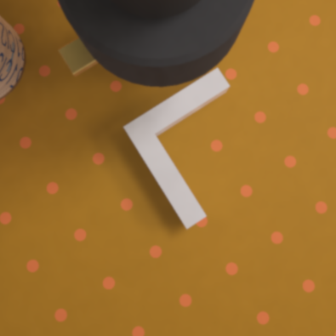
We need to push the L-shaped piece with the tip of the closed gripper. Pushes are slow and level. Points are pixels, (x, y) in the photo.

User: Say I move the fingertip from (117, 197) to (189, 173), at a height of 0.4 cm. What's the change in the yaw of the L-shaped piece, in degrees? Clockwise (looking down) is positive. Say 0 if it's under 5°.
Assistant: -27
